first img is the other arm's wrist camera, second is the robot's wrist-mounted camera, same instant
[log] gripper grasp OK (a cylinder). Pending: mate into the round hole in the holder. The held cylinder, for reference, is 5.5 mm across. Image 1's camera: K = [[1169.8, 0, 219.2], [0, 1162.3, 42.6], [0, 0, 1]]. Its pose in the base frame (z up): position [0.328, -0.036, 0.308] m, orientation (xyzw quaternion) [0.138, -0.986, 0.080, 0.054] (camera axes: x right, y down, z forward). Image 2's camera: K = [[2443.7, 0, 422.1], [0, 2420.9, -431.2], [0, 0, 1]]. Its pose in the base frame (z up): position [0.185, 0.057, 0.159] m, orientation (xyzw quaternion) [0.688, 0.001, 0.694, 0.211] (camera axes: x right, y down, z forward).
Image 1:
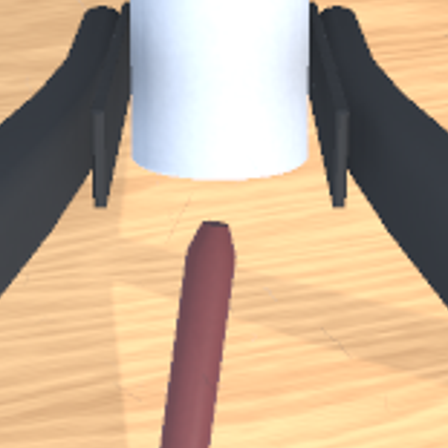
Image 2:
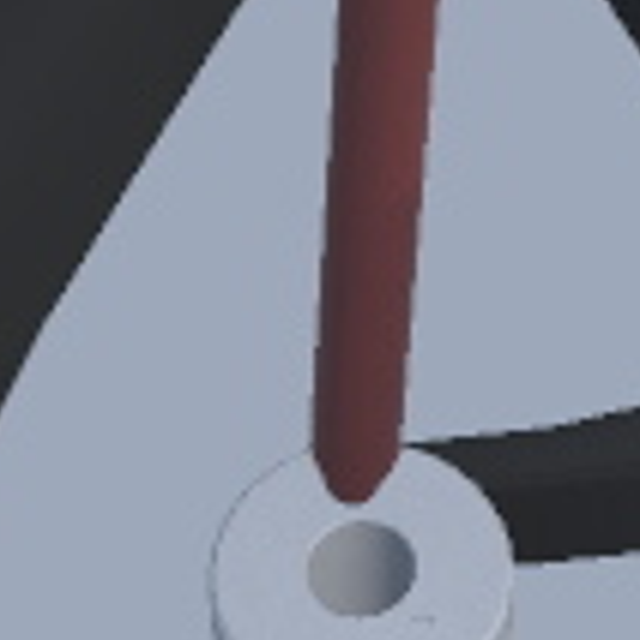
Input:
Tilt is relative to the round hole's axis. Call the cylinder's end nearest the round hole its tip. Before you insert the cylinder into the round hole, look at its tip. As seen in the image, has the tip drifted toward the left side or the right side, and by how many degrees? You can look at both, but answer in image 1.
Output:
The right side, 8 degrees

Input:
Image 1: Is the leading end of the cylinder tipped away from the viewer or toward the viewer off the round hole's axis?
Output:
away

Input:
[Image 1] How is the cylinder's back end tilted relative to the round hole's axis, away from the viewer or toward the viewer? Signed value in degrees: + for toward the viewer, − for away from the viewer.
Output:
4
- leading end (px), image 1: (215, 223)
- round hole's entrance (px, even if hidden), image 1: (219, 158)
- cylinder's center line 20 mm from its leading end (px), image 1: (191, 399)
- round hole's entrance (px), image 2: (360, 566)
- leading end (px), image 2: (352, 486)
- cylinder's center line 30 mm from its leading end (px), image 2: (381, 96)
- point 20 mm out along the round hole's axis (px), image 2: (352, 360)
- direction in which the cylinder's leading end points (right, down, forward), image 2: [-0.07, 0.90, 0.44]
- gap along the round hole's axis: 7.5 mm
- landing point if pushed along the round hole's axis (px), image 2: (355, 559)
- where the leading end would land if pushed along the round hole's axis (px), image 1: (215, 157)
